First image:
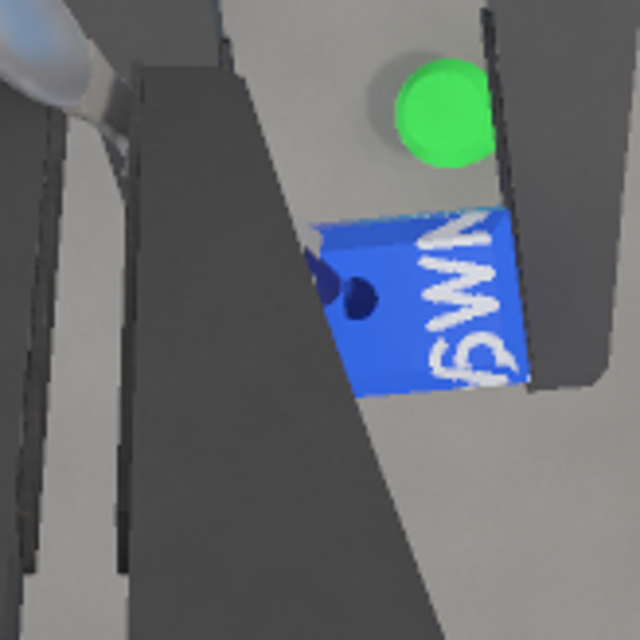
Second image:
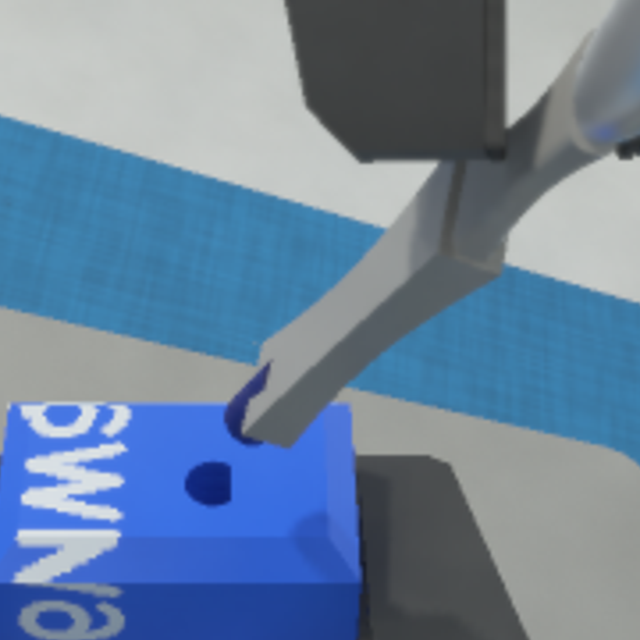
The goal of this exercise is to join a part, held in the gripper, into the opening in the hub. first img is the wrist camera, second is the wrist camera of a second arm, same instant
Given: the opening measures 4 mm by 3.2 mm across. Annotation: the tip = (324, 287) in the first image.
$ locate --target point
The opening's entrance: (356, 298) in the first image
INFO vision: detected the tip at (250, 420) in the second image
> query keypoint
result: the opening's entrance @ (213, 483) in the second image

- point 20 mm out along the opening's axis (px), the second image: (208, 274)
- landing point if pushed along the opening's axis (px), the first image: (327, 281)
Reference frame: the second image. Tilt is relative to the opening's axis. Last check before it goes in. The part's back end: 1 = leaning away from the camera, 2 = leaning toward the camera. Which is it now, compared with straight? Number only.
2
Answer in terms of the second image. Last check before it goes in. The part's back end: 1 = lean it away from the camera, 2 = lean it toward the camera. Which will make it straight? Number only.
1
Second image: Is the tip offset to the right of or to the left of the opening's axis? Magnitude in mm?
right, 3 mm
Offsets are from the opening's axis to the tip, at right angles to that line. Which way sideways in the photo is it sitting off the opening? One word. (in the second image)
right
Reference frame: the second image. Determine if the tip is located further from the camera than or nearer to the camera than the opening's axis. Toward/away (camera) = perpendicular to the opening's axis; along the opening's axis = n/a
nearer
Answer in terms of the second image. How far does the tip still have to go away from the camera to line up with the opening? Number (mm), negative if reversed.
2
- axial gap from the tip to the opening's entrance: 9 mm
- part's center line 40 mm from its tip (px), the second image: (520, 166)
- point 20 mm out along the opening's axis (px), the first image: (352, 317)
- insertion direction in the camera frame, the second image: [0.00, 0.71, 0.71]
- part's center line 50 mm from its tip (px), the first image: (57, 59)
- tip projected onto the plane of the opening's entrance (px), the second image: (250, 505)
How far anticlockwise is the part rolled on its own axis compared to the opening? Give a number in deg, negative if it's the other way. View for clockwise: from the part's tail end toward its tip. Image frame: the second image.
-9
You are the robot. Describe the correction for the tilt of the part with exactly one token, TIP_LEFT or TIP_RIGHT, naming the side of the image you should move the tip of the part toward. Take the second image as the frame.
TIP_RIGHT
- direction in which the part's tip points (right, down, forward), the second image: [-0.29, 0.33, 0.90]
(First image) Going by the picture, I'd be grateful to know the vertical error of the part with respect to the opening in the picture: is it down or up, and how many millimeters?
Up, 2 mm
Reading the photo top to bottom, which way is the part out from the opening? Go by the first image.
Toward the top
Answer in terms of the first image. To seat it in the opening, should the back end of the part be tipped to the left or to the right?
right
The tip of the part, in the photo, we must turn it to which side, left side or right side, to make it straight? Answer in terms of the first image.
left
